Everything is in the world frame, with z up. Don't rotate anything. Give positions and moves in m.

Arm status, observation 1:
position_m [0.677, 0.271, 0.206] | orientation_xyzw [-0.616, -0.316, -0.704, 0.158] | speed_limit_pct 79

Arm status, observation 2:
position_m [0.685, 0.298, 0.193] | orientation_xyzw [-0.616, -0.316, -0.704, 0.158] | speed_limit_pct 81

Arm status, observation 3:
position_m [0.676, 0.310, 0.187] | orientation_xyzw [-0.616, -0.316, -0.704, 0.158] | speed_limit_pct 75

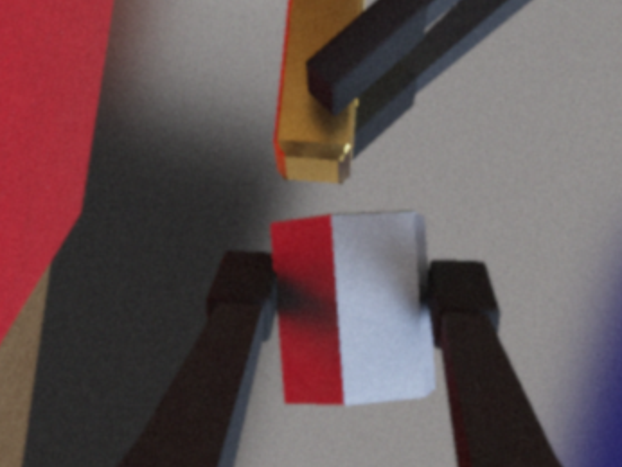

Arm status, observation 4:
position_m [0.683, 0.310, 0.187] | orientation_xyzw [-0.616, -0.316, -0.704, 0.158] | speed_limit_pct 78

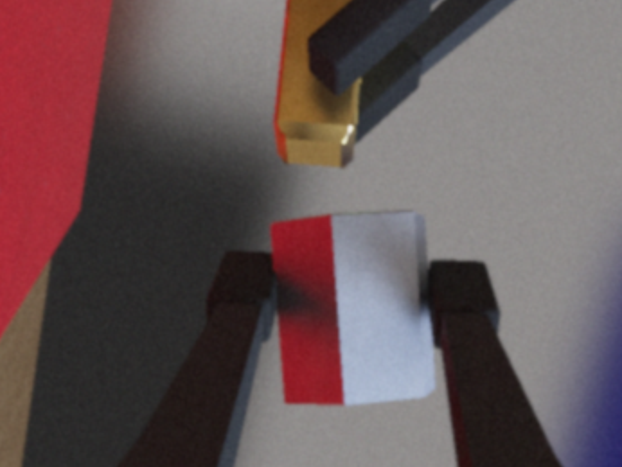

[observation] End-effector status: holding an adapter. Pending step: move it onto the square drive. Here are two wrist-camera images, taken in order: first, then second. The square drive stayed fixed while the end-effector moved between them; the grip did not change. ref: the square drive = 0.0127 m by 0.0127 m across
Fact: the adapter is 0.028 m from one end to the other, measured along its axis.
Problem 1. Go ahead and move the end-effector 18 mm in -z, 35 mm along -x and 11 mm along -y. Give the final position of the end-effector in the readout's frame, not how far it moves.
[0.648, 0.299, 0.169]

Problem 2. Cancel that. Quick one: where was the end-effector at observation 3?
[0.676, 0.310, 0.187]
